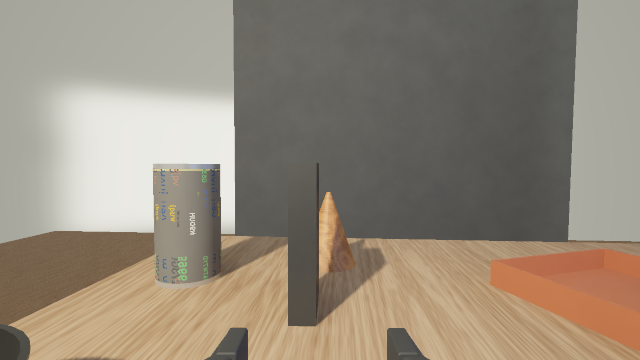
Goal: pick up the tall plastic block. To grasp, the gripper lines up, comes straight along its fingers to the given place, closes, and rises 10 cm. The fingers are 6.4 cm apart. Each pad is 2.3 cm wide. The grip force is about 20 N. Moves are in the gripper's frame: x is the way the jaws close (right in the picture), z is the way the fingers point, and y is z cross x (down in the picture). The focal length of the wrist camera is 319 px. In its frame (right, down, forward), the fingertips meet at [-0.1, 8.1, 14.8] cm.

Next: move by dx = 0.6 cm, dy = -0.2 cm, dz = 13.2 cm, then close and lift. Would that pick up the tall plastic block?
Yes.

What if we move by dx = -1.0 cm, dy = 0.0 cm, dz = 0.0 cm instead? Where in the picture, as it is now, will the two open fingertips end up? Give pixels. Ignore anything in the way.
[227, 354] and [365, 354]
